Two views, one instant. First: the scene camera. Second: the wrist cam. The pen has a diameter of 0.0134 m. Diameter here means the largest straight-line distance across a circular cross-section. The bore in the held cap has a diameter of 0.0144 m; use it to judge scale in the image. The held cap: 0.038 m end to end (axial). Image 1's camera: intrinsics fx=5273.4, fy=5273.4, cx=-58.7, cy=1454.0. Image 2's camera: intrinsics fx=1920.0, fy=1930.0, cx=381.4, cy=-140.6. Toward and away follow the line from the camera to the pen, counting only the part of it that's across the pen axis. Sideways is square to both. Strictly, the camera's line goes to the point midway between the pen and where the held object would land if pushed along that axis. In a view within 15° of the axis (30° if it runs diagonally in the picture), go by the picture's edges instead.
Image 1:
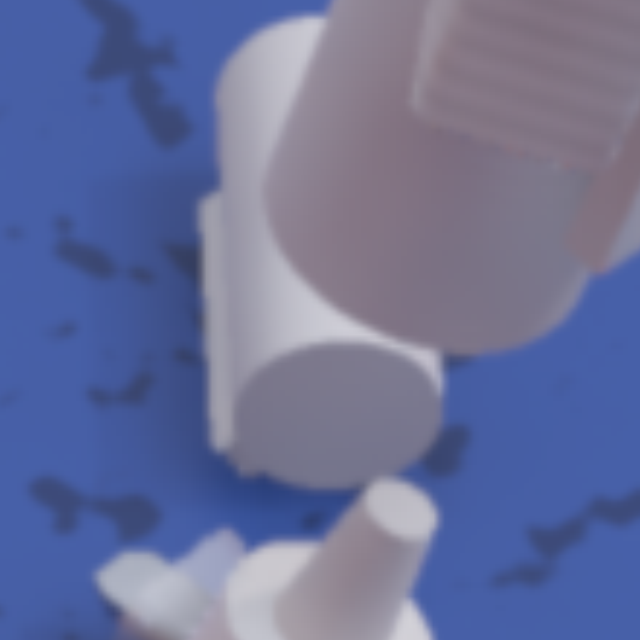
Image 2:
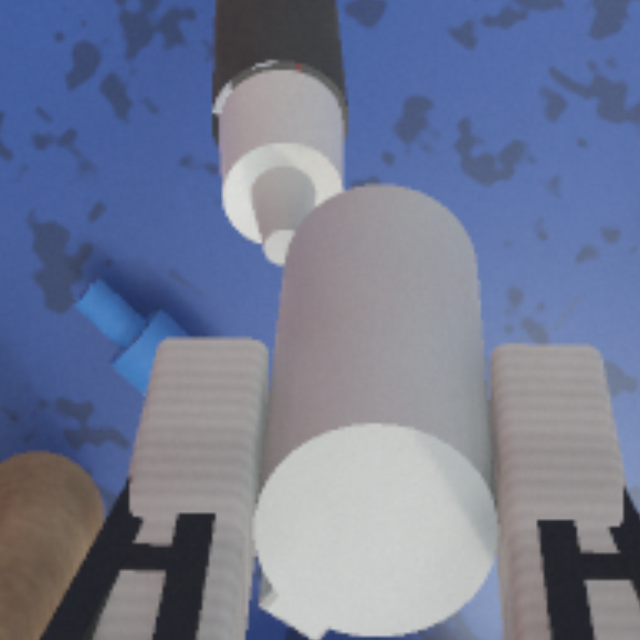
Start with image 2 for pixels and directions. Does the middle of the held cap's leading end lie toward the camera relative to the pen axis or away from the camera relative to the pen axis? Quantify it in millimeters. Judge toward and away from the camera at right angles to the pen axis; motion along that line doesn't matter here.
toward, 3.6 mm

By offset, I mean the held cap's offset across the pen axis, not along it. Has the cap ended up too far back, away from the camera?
No

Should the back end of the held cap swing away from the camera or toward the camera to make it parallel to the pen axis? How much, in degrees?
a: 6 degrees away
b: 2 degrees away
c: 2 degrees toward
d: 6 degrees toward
a

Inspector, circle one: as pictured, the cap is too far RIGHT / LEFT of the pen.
Right

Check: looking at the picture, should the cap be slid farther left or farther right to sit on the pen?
Farther left

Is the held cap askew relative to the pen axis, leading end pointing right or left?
right

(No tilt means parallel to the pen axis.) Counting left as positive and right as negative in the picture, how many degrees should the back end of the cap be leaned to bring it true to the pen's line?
-4°
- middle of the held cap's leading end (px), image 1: (423, 228)
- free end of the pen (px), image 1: (400, 508)
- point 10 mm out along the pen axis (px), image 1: (478, 376)
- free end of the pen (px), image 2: (285, 247)
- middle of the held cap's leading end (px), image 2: (380, 271)
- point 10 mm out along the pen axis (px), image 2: (287, 308)
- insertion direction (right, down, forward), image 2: [-0.07, -0.36, 0.93]
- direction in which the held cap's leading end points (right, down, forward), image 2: [0.01, -0.28, 0.96]
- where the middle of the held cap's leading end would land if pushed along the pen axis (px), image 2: (373, 207)
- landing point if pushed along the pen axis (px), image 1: (341, 374)

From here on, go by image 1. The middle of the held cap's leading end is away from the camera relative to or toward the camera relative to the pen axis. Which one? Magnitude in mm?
away, 7.1 mm

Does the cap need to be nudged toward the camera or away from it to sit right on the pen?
Toward it
